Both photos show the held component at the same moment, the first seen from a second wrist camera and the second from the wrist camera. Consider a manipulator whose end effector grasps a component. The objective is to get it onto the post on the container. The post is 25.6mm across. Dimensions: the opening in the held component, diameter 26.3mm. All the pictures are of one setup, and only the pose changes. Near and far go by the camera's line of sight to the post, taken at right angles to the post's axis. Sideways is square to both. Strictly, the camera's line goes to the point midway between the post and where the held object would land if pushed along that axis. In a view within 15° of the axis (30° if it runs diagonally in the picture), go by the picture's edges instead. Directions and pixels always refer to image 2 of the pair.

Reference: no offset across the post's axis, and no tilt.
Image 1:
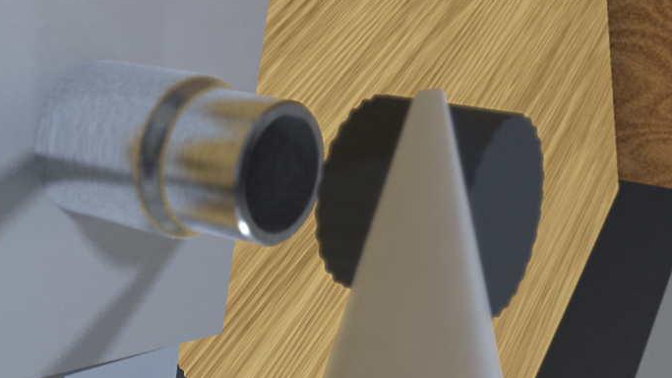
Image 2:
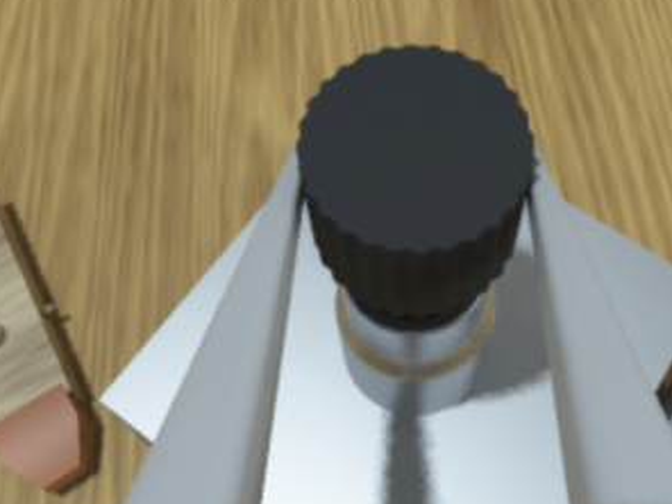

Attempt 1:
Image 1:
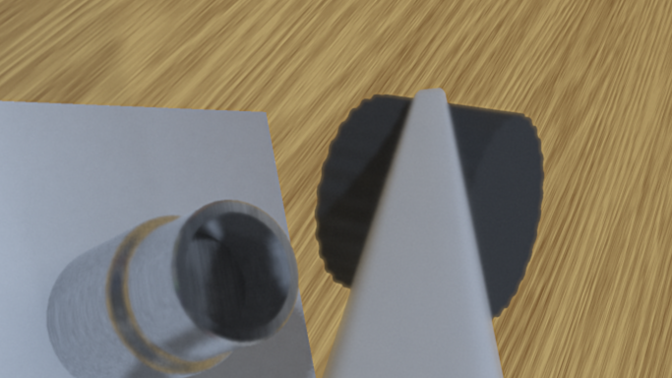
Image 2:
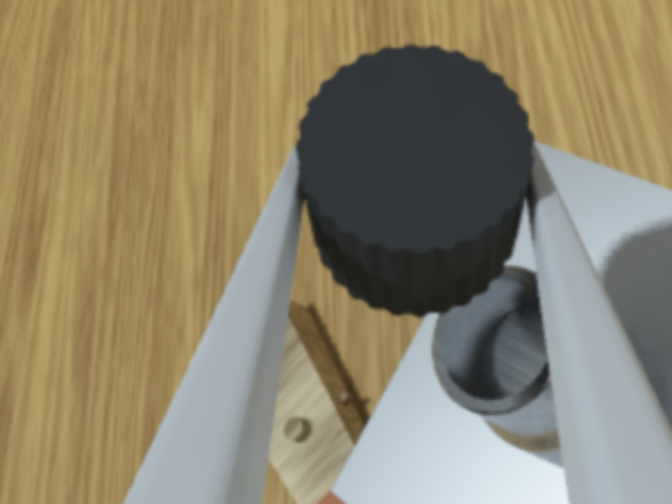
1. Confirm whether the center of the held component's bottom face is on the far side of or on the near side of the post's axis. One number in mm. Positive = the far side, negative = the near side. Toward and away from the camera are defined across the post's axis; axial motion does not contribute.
+7.4
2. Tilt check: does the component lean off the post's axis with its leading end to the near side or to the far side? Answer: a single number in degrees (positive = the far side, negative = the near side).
+24.9
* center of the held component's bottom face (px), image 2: [415, 217]
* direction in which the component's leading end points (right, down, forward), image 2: [0.00, 0.53, 0.85]

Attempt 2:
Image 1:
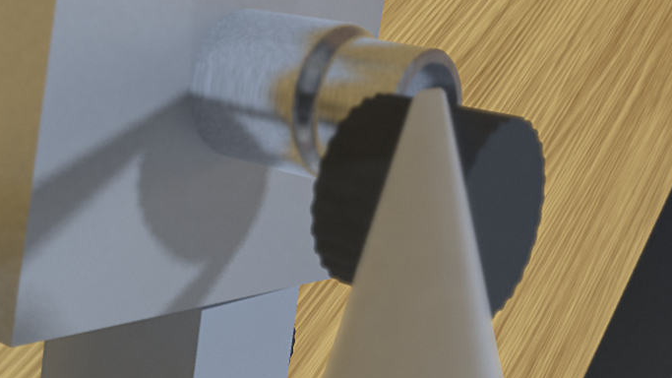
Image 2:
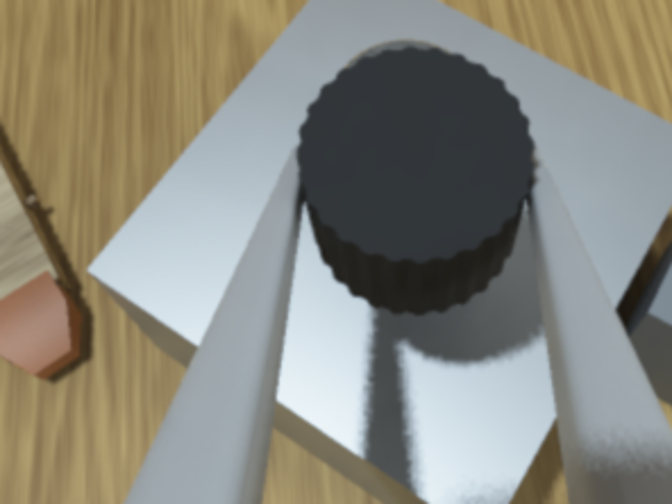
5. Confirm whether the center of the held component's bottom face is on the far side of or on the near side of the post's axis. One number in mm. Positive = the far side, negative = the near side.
-19.6
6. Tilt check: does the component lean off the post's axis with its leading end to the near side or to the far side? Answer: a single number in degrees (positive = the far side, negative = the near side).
0.0
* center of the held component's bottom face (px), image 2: [415, 214]
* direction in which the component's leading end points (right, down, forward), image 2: [0.00, 0.47, 0.88]
